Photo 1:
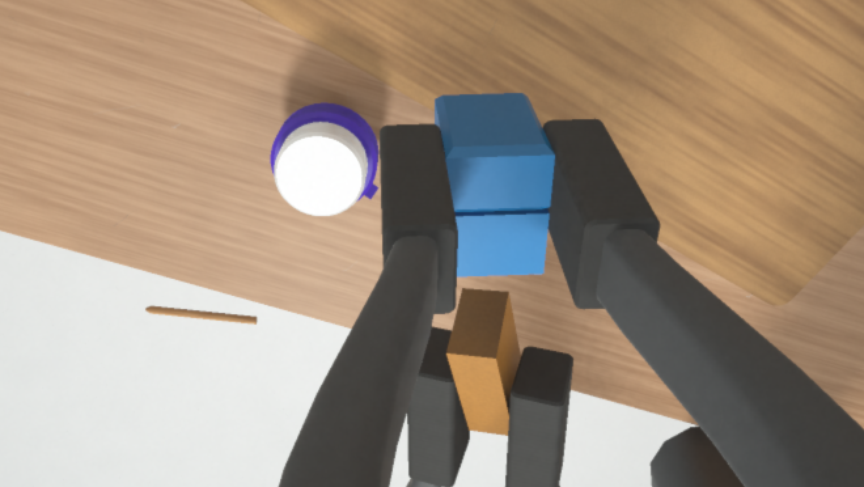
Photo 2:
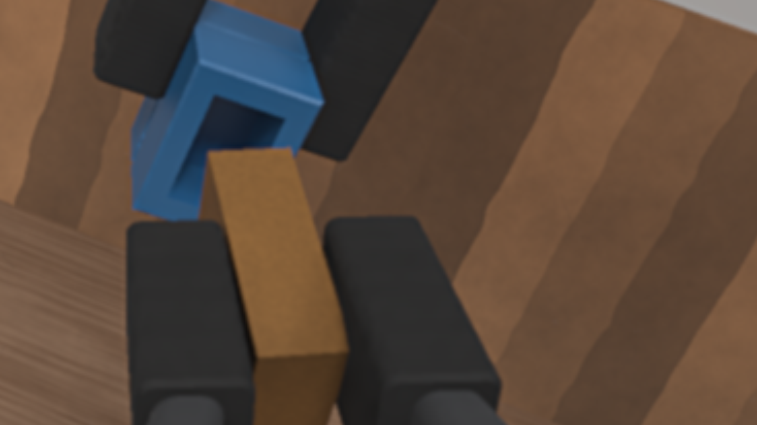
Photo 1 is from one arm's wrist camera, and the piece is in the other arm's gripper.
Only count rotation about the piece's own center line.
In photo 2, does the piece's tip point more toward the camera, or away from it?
away

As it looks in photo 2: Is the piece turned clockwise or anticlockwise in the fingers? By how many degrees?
3.1° clockwise
